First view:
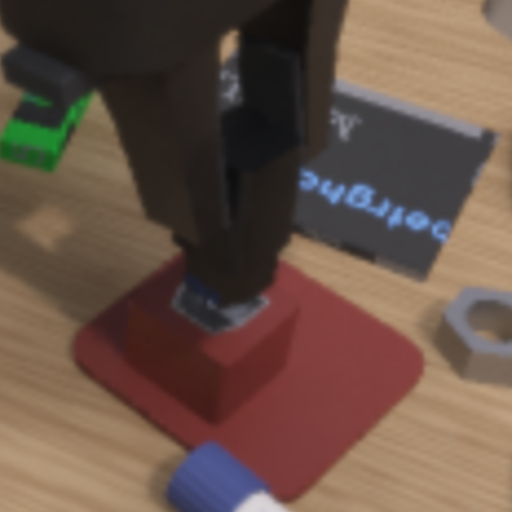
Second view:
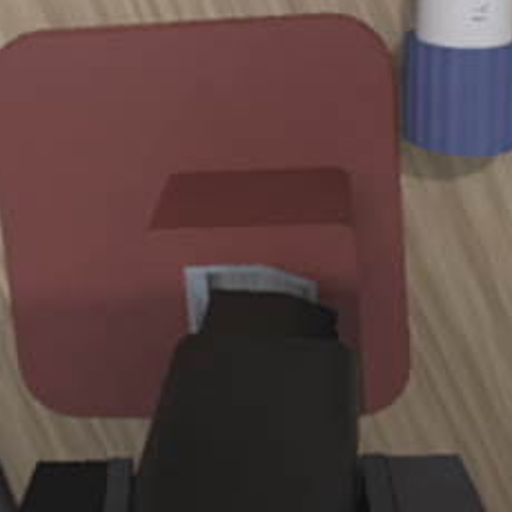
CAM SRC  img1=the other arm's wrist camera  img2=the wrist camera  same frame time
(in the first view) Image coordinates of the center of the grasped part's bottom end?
[224, 283]
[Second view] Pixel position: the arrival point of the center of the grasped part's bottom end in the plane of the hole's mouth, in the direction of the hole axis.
[279, 302]
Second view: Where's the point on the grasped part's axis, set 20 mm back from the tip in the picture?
[257, 470]
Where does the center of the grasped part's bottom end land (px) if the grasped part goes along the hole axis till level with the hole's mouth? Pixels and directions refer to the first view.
[218, 317]
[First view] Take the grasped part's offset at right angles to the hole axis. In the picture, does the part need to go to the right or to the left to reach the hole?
It needs to go to the left.
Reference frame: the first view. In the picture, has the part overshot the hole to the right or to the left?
It has overshot to the right.
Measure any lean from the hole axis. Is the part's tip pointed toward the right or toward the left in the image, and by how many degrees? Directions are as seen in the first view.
Toward the right, 2°
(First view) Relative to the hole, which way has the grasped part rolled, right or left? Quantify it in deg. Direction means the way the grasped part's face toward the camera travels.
left, 3°
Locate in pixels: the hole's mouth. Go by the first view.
[215, 300]
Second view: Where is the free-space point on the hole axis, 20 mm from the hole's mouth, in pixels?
[241, 423]
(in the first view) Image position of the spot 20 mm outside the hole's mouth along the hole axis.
[228, 232]
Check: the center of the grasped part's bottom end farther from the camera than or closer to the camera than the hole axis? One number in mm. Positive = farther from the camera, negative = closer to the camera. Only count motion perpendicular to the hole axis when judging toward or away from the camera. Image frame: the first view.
-4
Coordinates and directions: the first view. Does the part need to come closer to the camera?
No.
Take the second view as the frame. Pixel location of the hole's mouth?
[253, 326]
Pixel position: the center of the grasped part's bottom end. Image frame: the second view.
[275, 345]
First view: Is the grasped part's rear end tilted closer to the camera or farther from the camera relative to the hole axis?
farther
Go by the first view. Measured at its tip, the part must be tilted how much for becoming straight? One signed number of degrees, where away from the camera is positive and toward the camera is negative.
+4°
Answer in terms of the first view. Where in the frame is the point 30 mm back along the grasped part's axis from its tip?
[240, 165]
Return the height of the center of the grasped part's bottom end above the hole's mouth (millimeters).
10 mm
